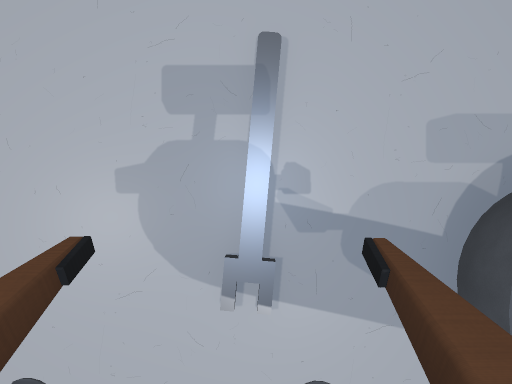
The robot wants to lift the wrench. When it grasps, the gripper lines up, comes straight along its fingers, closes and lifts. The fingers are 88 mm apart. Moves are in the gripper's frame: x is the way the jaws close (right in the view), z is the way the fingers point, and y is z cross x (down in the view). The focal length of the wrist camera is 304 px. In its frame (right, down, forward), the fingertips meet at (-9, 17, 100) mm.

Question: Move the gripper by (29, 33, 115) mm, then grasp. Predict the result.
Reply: It's held firmly, and lifts cleanly.
